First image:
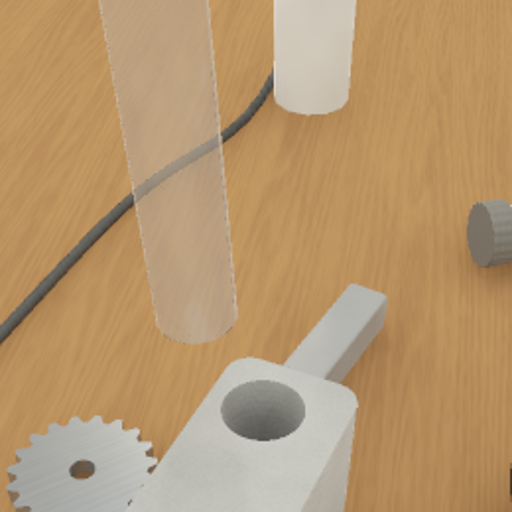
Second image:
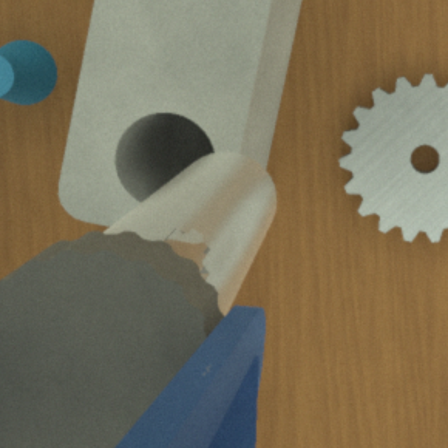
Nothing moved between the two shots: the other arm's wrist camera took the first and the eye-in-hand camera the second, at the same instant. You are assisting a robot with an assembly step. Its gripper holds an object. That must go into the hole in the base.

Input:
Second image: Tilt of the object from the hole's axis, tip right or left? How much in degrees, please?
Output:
Left, 4 degrees
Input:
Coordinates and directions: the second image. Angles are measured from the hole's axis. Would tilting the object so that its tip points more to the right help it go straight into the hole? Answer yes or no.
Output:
yes
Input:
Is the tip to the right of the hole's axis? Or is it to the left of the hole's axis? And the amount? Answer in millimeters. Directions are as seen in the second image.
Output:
Right, 21 mm
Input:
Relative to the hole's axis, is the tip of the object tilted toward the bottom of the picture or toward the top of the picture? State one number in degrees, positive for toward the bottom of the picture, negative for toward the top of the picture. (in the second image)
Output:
0
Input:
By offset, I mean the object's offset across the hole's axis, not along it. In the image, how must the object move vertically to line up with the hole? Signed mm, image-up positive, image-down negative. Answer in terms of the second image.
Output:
+6 mm
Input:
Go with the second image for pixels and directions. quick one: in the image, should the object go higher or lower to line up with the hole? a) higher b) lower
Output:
a
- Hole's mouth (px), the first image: (263, 409)
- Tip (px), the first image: (197, 319)
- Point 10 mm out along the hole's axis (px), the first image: (263, 385)
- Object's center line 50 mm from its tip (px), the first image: (175, 160)
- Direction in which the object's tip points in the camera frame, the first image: [0.06, 0.67, 0.74]
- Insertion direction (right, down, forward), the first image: [0.00, 0.66, 0.75]
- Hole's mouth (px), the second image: (165, 161)
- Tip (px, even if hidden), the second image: (227, 199)
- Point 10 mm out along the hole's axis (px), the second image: (155, 166)
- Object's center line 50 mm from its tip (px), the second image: (191, 244)
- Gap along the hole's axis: 27 mm
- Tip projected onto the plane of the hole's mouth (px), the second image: (247, 183)
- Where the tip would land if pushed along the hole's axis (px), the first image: (201, 385)
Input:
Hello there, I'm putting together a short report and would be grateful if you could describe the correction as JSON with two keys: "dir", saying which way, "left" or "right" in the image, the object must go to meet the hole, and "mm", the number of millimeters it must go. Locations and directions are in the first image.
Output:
{"dir": "right", "mm": 19}
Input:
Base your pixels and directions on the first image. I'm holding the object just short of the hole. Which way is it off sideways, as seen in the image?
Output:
Left.
